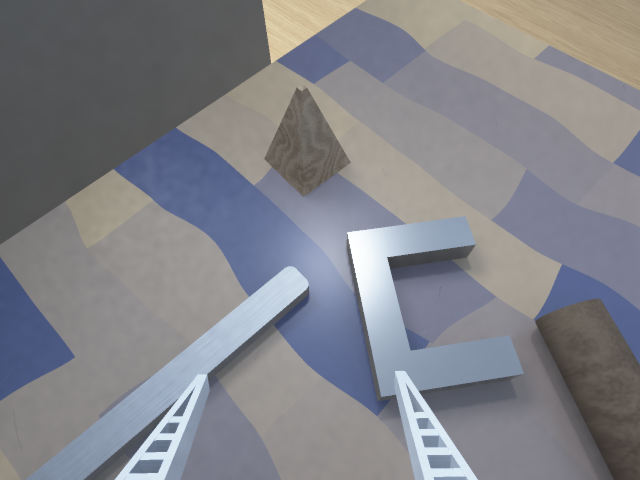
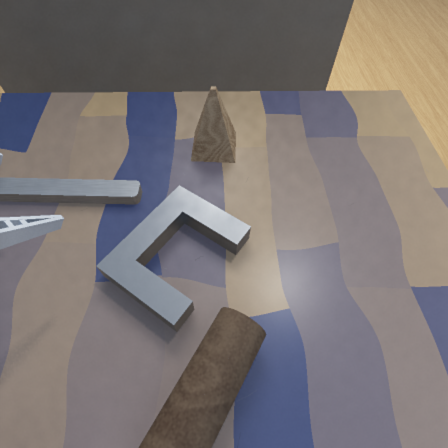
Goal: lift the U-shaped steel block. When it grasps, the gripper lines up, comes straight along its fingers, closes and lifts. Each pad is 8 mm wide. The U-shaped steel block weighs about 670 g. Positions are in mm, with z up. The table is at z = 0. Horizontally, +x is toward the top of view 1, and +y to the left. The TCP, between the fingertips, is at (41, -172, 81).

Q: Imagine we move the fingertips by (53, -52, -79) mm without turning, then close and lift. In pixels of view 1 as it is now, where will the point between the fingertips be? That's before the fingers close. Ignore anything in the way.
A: (394, 312)

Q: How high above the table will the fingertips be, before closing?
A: 2 mm

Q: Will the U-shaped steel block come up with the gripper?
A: No

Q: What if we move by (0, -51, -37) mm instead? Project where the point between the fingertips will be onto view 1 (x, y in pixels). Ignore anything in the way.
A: (414, 393)

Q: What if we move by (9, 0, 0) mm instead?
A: (301, 356)

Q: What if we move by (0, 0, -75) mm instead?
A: (309, 403)

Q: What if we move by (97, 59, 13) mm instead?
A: (181, 163)

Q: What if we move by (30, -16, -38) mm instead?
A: (338, 331)

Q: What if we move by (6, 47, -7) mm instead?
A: (190, 369)

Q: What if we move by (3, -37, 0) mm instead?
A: (396, 371)

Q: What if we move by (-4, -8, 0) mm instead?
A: (322, 391)
